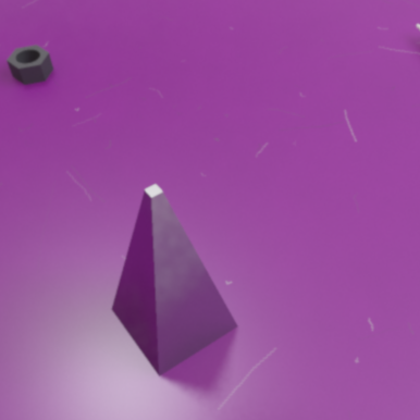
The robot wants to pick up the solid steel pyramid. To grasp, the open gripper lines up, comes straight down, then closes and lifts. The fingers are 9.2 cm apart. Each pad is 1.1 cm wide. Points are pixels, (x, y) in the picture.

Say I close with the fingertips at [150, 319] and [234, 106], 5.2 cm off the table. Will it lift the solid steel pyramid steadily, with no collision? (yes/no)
no
